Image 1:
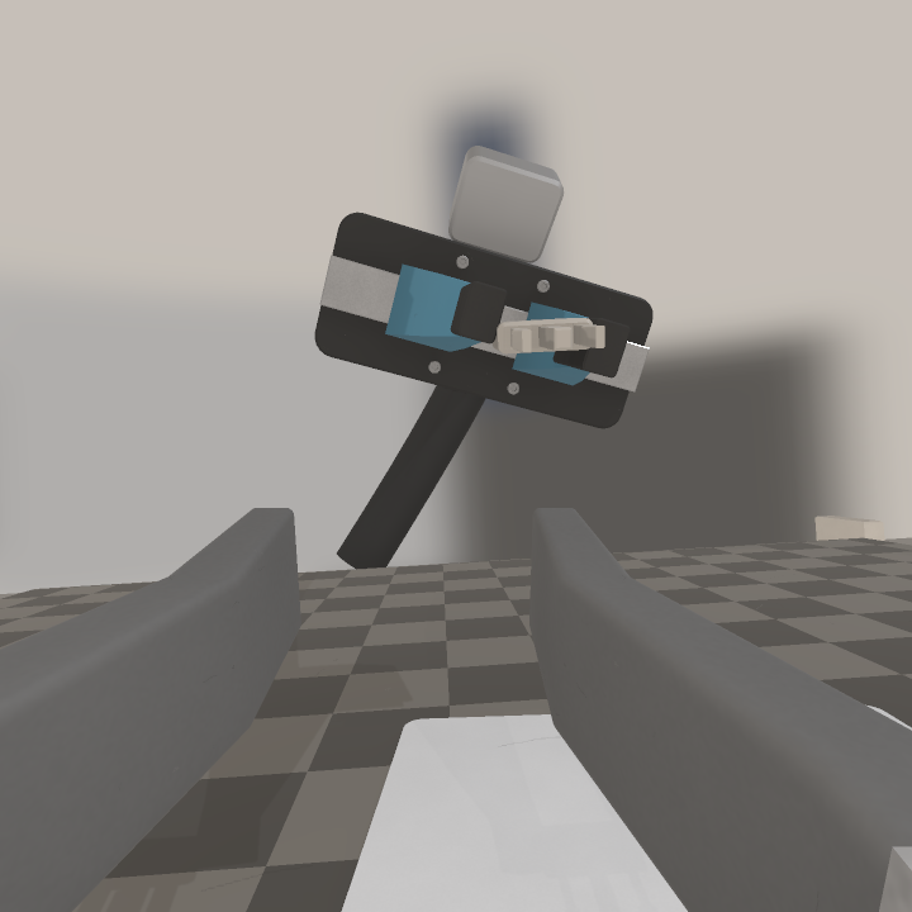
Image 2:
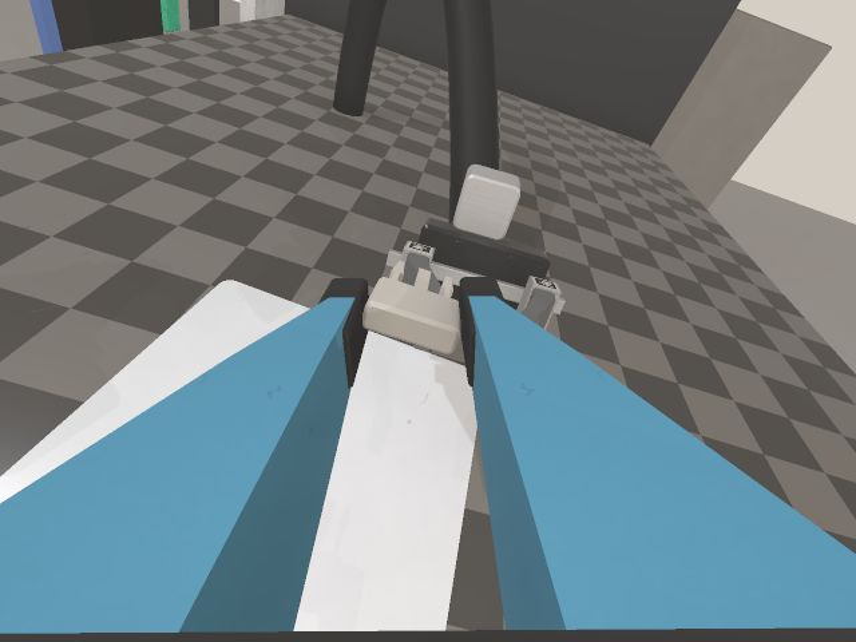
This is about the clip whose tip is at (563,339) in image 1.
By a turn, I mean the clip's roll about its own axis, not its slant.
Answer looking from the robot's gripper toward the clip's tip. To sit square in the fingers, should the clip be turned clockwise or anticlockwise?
Anticlockwise
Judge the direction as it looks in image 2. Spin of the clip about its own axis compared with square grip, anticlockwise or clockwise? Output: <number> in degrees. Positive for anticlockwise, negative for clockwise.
-18.4
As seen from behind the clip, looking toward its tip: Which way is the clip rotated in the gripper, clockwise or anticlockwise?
Clockwise
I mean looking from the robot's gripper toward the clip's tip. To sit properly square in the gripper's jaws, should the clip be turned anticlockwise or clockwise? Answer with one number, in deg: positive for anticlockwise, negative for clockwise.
18.4
